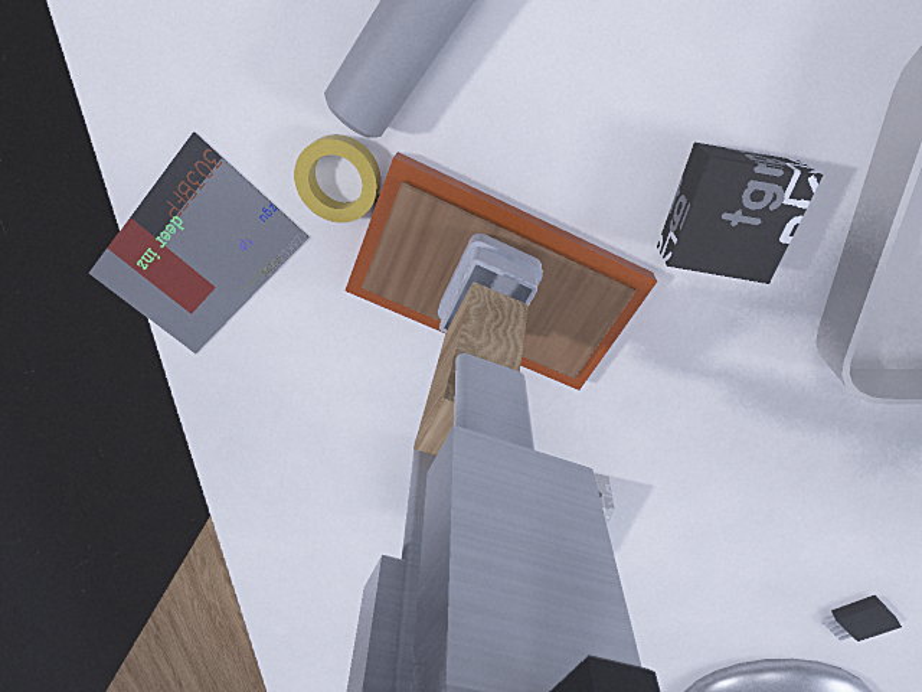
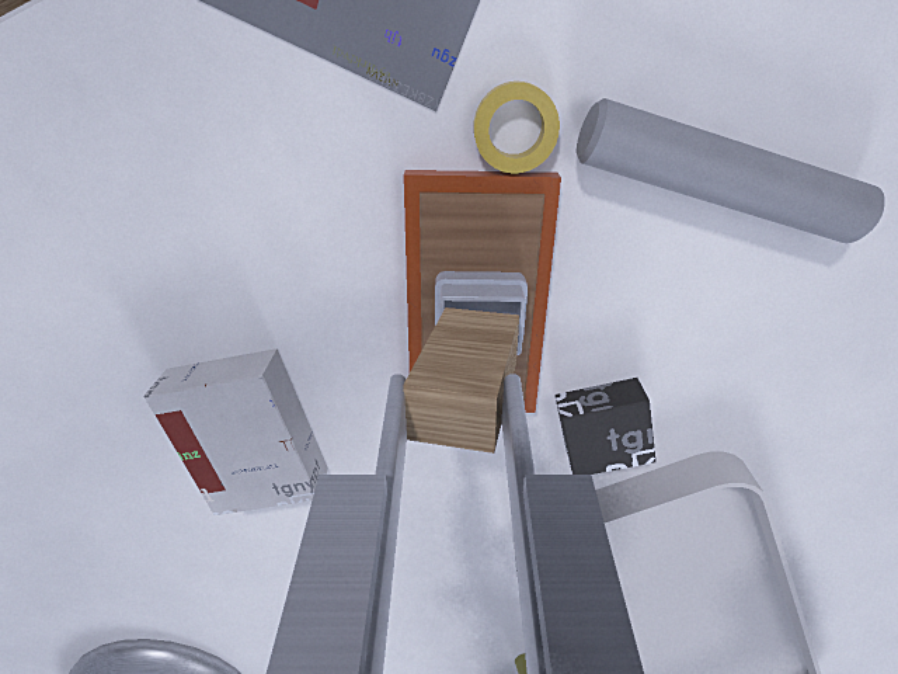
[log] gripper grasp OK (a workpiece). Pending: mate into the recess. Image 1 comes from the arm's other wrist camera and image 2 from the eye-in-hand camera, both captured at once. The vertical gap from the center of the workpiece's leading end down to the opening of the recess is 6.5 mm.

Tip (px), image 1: (485, 319)
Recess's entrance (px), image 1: (487, 309)
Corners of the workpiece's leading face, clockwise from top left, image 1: (473, 281), (528, 304), (496, 354), (445, 333)
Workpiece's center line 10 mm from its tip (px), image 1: (481, 339)
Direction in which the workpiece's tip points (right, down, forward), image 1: [0.16, -0.69, 0.70]
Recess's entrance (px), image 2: (481, 327)
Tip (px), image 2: (481, 335)
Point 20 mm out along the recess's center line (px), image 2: (484, 354)
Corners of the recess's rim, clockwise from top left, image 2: (444, 300), (521, 301), (517, 352), (443, 351)
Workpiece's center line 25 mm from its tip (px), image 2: (467, 372)
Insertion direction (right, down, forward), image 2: [0.00, -0.49, 0.87]
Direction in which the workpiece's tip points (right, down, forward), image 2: [0.22, -0.48, 0.85]
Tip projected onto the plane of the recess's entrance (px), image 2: (480, 327)
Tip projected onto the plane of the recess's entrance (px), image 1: (486, 310)
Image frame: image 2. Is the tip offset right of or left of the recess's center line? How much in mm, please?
0 mm
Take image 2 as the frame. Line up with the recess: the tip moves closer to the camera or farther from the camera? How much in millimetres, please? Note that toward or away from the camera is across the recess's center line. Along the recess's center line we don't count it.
0 mm
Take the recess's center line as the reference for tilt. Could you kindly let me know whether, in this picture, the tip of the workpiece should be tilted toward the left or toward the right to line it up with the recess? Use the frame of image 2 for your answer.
The tip should be tilted toward the left.
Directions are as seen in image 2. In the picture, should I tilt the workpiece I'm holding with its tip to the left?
Yes
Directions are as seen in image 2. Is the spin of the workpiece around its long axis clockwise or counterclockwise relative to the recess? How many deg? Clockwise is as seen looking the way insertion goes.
1° counterclockwise
